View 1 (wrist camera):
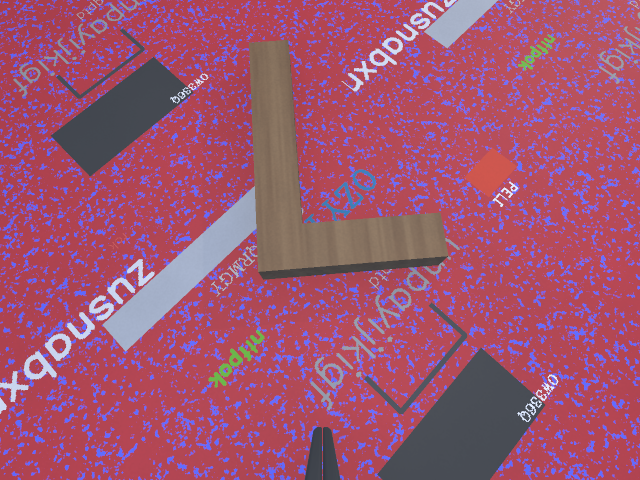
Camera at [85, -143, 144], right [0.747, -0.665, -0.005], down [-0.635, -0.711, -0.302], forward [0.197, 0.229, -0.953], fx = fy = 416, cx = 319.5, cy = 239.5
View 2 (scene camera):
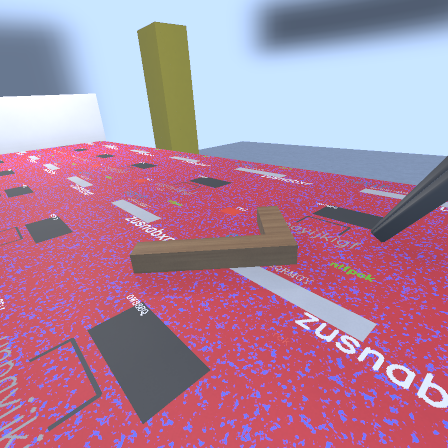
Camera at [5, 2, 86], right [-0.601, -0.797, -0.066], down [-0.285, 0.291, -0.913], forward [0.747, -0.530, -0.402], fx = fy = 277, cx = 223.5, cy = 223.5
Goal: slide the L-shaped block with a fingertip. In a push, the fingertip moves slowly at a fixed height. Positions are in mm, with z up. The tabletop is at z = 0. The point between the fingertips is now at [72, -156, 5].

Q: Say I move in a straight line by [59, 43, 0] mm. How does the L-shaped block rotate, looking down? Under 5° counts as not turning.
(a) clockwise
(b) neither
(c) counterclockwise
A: c

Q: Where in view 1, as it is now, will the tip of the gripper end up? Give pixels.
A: [366, 216]
